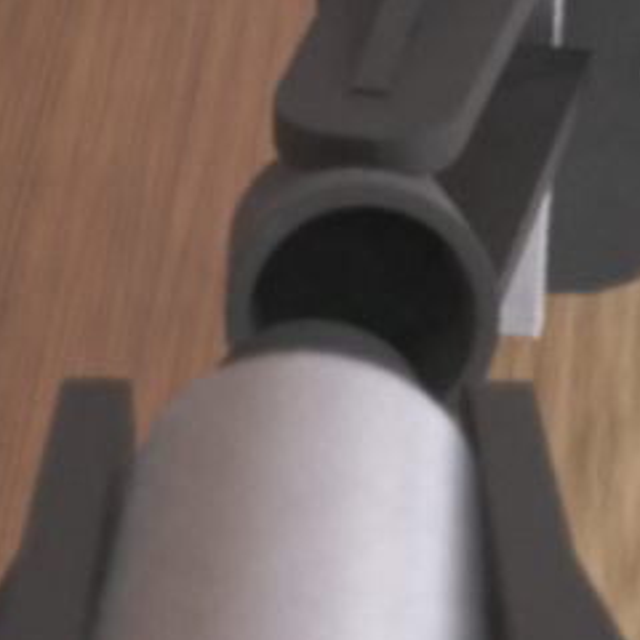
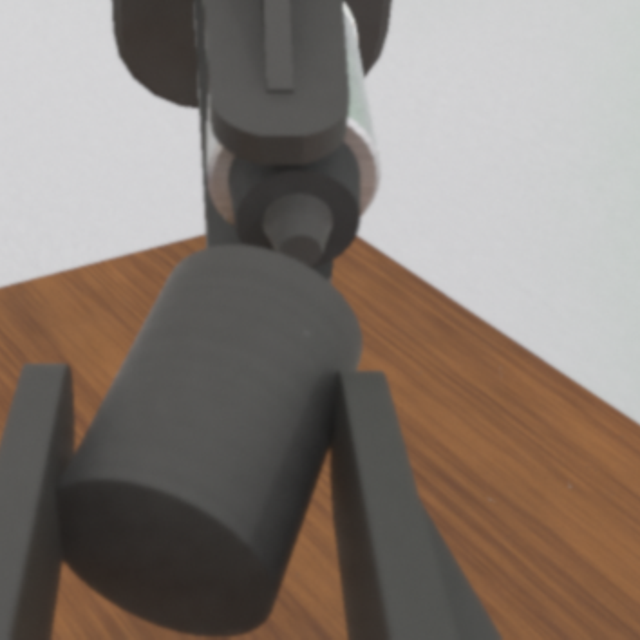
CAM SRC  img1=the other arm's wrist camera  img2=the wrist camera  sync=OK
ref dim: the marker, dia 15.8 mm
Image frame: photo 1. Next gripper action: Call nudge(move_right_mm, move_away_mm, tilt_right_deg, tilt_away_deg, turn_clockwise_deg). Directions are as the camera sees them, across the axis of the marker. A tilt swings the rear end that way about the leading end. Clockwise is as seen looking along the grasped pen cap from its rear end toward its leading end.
nudge(-2.7, -4.6, 4, -19, 0)
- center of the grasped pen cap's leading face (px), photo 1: (363, 318)
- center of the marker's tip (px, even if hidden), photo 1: (320, 368)
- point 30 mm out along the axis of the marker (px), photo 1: (341, 168)
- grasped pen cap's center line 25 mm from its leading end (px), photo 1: (344, 259)
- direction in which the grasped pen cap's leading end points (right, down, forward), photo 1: [0.00, 0.11, -0.99]
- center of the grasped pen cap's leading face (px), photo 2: (261, 321)
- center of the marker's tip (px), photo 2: (300, 252)
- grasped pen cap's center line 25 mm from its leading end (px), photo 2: (175, 518)
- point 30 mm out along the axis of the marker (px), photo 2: (318, 453)
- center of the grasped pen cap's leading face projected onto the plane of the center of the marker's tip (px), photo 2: (257, 234)
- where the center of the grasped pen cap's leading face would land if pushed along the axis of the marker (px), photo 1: (355, 430)
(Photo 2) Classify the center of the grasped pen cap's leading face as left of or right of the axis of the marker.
left
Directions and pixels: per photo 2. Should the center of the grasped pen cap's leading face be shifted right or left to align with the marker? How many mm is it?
right, 4.5 mm
